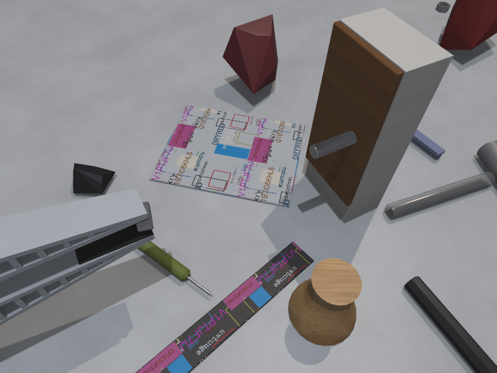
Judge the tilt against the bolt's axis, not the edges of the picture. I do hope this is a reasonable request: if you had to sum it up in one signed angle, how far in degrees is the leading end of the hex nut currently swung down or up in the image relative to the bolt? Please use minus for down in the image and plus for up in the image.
-11°

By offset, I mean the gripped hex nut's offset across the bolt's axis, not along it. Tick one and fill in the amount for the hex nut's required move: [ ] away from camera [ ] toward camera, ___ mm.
Toward camera, 3 mm

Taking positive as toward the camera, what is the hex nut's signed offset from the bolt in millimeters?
-3 mm

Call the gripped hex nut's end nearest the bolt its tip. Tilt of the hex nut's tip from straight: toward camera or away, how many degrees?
Toward, 6°
